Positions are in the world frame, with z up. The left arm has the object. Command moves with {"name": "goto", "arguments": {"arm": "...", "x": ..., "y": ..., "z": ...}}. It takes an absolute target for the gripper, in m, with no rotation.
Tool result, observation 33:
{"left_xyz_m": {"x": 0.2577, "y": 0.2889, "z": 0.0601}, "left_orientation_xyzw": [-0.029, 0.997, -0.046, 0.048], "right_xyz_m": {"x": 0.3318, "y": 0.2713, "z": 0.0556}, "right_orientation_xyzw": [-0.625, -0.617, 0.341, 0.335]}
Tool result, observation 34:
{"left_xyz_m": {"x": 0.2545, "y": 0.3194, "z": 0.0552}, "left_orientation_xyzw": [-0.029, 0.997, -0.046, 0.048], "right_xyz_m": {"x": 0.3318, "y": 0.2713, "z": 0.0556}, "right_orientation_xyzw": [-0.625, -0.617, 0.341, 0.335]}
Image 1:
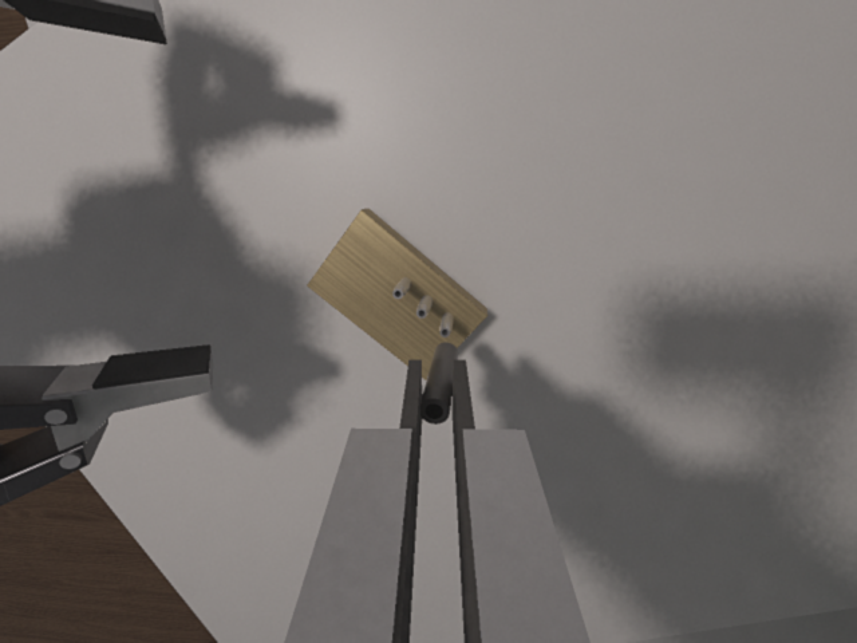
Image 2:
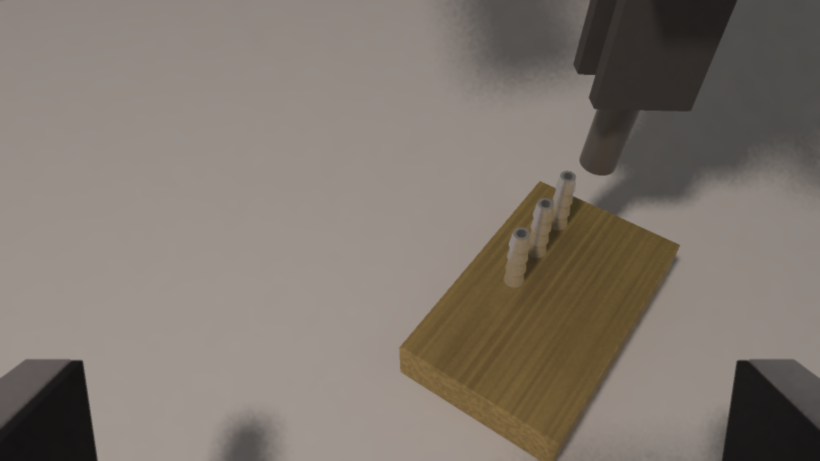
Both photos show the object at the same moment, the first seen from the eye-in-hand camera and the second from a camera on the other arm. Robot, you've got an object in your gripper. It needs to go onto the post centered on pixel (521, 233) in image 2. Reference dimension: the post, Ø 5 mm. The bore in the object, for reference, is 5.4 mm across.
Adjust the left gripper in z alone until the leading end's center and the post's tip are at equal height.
{"name": "goto", "arguments": {"arm": "left", "x": 0.2545, "y": 0.3194, "z": 0.0522}}
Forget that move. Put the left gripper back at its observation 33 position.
{"name": "goto", "arguments": {"arm": "left", "x": 0.2577, "y": 0.2889, "z": 0.0601}}
